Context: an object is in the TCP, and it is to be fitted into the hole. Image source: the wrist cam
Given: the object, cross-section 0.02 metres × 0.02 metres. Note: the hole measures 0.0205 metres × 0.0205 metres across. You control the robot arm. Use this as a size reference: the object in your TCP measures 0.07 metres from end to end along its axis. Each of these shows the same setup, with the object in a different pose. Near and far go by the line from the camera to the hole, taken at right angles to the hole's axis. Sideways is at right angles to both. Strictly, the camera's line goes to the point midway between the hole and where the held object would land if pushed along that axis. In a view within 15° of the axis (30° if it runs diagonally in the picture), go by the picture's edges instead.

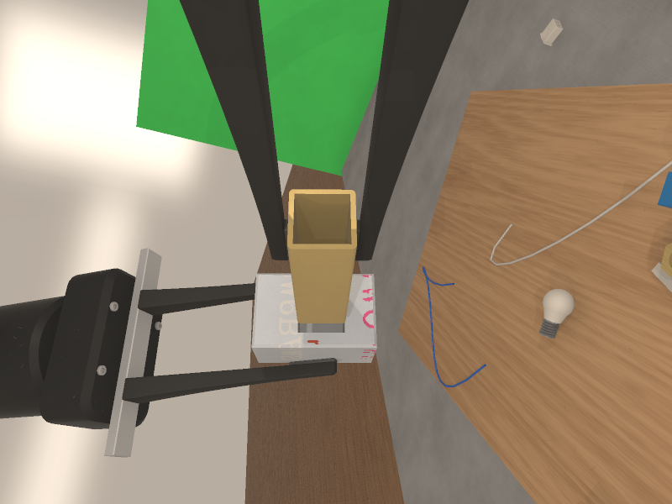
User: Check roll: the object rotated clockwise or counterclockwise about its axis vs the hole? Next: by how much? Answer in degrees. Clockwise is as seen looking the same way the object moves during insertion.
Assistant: 0°

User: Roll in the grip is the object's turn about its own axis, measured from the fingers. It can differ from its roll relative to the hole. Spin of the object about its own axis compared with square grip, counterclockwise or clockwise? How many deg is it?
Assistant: 0°

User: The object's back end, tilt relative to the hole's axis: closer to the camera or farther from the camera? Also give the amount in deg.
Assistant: 0°

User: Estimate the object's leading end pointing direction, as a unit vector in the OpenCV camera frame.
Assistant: [-0.03, 0.43, 0.90]

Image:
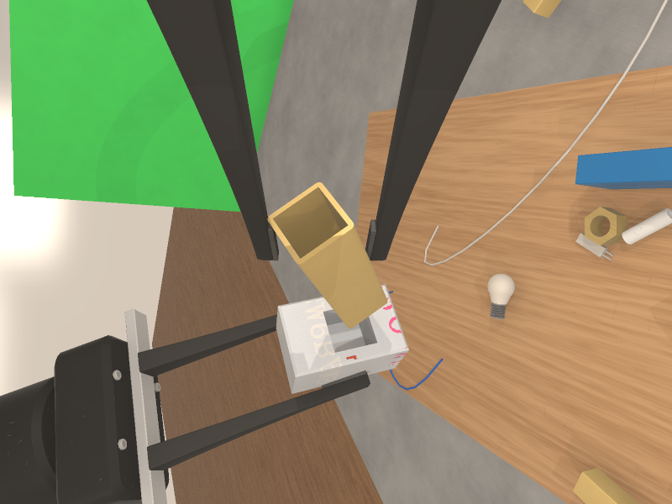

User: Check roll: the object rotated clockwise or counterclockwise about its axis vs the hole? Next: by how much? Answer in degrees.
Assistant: 17° counterclockwise

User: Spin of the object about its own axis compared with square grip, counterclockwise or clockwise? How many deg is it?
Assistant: 32° counterclockwise

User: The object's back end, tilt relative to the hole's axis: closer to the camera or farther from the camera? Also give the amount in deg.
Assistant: 14° closer

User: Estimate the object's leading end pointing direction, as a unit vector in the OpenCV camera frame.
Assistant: [0.23, 0.40, 0.89]

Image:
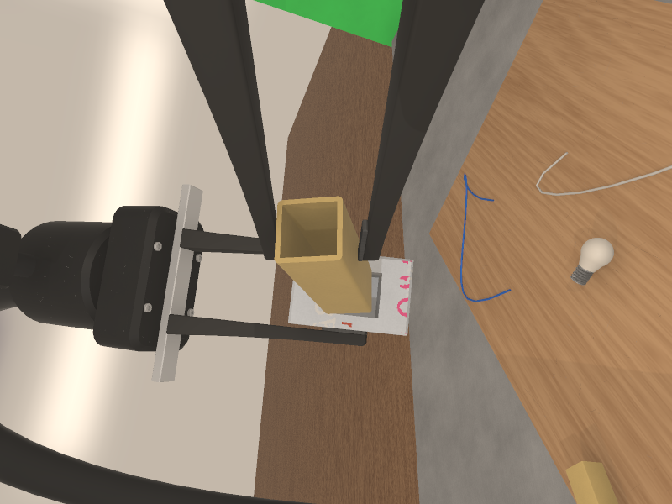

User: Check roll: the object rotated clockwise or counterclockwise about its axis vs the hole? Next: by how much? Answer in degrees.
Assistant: 6° counterclockwise

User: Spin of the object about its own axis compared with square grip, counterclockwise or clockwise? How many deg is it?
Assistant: 1° clockwise

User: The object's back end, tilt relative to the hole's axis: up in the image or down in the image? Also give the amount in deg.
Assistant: 10° up

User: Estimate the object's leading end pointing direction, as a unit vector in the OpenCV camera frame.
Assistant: [0.19, 0.32, 0.93]

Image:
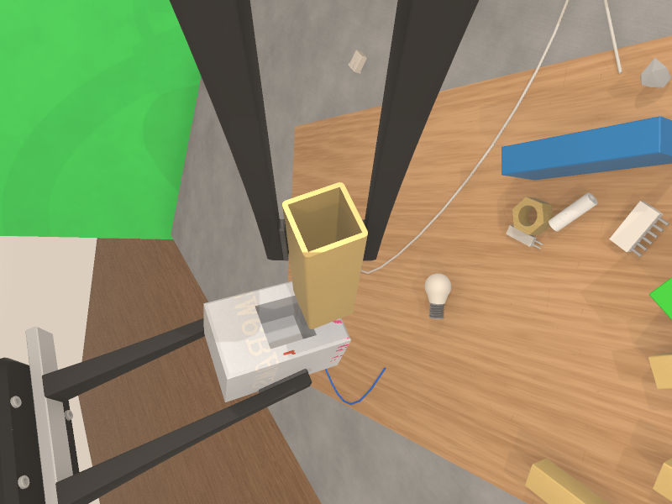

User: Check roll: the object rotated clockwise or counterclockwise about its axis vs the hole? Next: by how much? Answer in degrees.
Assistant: 1° counterclockwise

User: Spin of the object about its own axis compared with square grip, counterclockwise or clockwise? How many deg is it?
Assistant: 22° counterclockwise

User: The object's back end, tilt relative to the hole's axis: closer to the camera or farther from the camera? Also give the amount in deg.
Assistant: 11° closer

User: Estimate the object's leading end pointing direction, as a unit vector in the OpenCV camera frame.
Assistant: [-0.03, 0.43, 0.90]

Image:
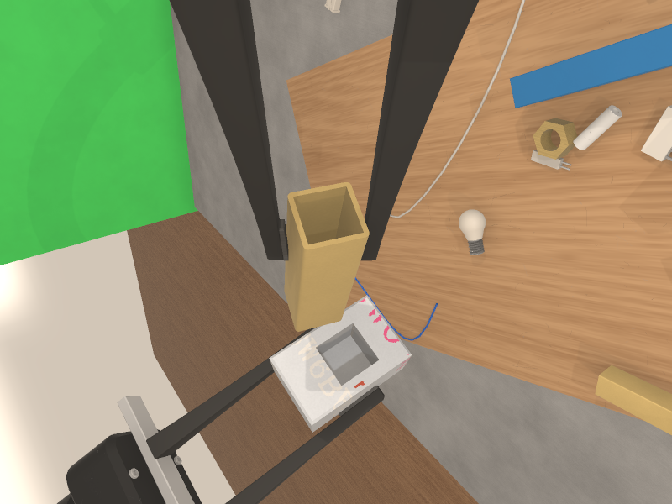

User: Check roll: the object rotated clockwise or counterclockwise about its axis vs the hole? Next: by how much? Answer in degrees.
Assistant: 17° clockwise

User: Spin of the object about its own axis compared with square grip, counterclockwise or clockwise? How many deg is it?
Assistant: 17° counterclockwise

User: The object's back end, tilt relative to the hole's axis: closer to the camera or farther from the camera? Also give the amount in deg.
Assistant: 3° farther

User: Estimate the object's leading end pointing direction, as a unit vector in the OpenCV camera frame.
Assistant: [-0.10, 0.47, 0.88]

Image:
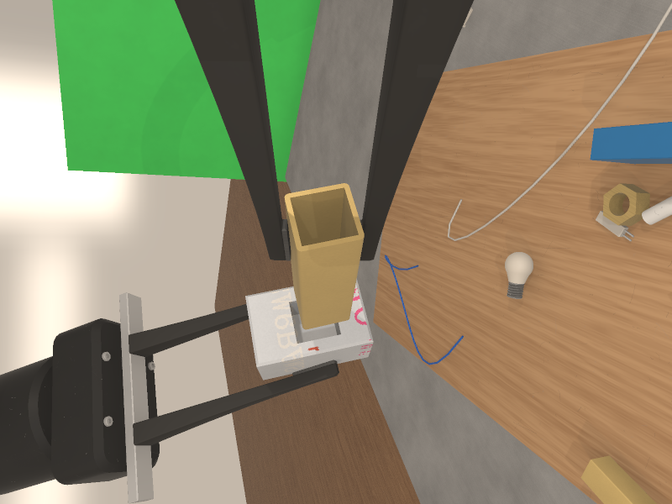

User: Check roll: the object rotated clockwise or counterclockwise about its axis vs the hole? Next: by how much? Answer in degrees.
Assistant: 1° counterclockwise

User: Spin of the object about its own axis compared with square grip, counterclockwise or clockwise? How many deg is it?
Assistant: 13° counterclockwise

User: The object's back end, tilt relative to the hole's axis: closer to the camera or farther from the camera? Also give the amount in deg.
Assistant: 1° farther

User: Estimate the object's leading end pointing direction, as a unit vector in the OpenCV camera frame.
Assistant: [-0.04, 0.45, 0.89]

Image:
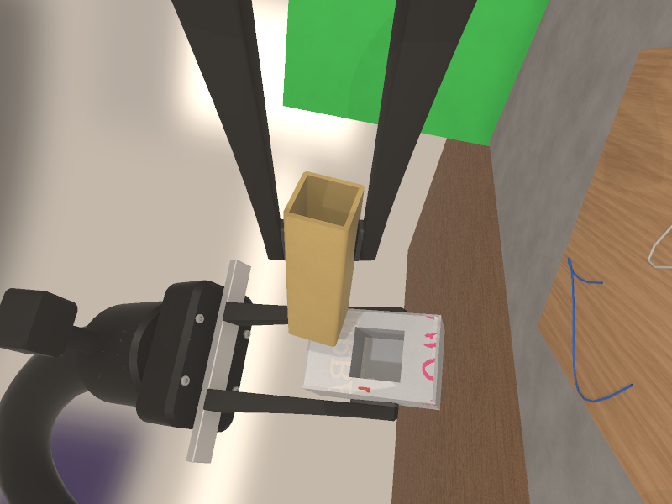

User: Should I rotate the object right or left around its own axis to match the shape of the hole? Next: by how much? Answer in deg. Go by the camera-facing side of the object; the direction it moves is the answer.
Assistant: 7° right

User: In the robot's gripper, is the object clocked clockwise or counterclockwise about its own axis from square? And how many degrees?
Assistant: 18° clockwise

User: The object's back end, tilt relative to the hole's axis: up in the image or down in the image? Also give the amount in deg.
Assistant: 16° up

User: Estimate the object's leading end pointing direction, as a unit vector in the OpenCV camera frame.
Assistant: [-0.05, 0.62, 0.78]

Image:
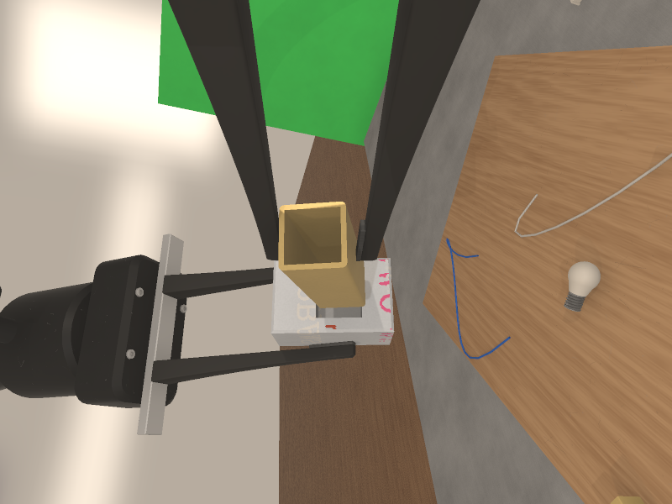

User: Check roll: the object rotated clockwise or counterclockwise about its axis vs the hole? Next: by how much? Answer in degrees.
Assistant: 0°

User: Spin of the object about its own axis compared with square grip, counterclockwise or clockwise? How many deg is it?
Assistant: 1° counterclockwise

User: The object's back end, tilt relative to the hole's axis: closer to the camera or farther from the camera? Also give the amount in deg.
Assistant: 6° closer

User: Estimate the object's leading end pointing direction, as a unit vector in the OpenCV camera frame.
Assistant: [0.13, 0.26, 0.96]
